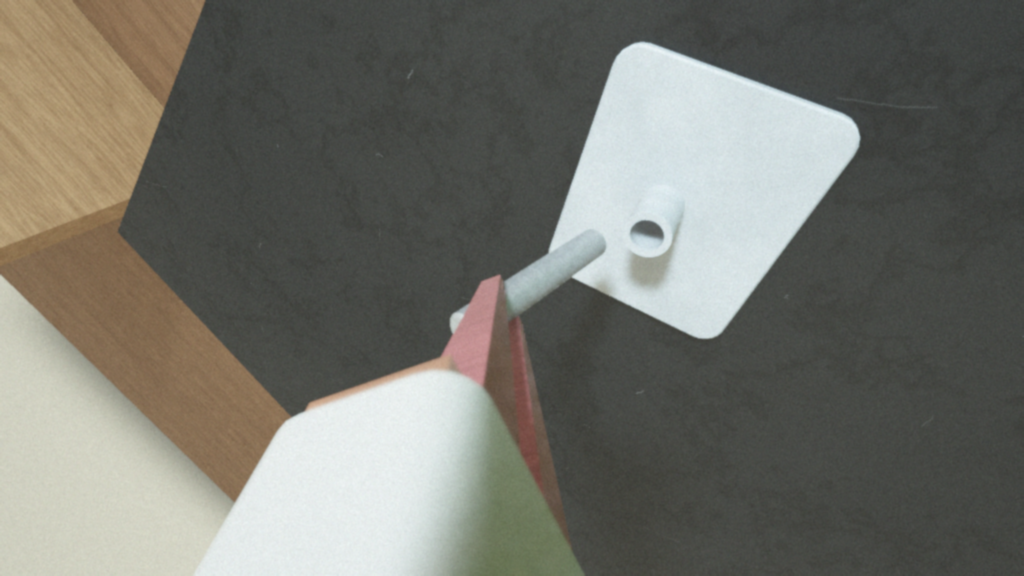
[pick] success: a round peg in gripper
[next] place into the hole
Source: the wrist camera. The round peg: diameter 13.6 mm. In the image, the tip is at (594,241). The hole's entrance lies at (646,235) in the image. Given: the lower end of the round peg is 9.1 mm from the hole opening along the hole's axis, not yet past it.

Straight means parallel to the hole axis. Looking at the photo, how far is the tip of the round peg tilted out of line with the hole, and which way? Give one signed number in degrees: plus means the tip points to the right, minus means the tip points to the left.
14°
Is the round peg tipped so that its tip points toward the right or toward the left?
Its tip points toward the right.
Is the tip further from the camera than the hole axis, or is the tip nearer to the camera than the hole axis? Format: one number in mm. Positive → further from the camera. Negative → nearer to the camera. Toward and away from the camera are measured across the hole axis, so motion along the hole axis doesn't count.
10.6
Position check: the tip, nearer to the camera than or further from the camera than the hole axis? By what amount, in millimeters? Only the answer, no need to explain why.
Further, 10.6 mm
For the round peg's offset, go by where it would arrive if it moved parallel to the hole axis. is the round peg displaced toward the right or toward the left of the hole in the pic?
toward the left
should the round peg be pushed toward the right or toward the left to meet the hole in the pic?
toward the right
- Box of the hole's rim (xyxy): [629, 219, 664, 250]
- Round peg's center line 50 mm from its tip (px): (526,288)
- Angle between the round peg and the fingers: 42°
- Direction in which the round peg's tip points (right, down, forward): [0.64, -0.42, 0.64]
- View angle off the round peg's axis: 39°
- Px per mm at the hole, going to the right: 2.3
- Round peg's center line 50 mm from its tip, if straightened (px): (554,301)
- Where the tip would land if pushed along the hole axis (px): (600,233)
